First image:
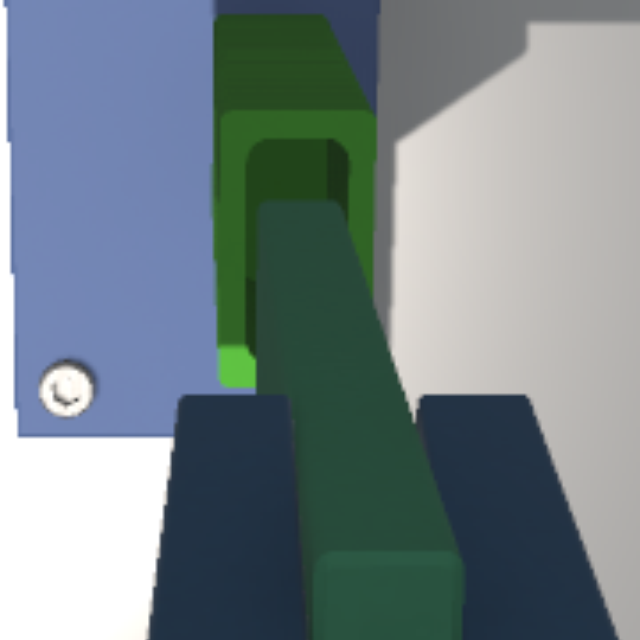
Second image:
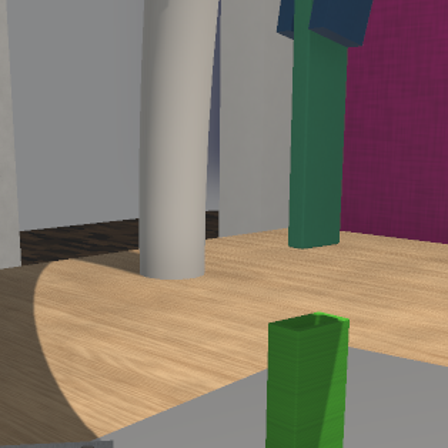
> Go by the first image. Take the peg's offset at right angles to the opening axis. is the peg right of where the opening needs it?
no

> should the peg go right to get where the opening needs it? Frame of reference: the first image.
yes

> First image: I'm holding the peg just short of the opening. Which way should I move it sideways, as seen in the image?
Right.
